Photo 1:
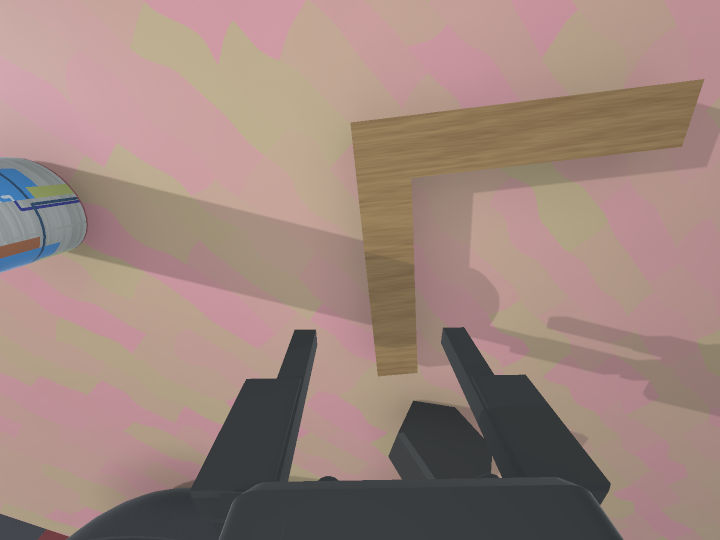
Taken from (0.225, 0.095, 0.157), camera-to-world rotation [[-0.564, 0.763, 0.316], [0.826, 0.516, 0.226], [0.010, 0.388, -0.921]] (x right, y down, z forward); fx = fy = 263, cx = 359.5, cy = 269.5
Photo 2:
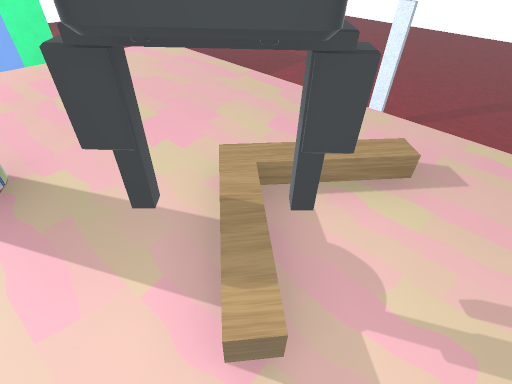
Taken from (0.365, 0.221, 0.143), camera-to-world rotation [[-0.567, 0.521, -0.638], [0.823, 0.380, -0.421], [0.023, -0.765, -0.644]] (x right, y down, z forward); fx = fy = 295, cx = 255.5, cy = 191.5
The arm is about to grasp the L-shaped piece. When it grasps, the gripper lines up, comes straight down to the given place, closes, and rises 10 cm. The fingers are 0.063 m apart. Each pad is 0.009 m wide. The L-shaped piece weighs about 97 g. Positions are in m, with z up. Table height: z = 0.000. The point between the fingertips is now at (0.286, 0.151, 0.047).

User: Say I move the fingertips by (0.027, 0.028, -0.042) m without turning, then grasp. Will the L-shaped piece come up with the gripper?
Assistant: Yes.

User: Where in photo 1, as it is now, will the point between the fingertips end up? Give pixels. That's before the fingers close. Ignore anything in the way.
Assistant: (384, 342)

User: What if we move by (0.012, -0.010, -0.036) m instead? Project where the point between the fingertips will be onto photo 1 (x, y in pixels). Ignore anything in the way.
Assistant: (351, 306)

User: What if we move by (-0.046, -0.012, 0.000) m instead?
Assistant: (419, 250)

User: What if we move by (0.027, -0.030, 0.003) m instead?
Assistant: (299, 347)

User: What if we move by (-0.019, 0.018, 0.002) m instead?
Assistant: (432, 328)
